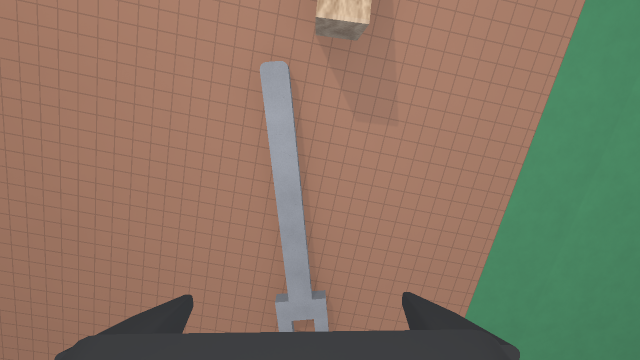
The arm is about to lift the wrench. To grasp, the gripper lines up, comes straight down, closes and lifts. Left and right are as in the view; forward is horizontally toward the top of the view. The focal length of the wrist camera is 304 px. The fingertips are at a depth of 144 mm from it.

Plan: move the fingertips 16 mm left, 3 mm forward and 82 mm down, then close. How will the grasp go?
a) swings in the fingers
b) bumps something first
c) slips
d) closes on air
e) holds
e
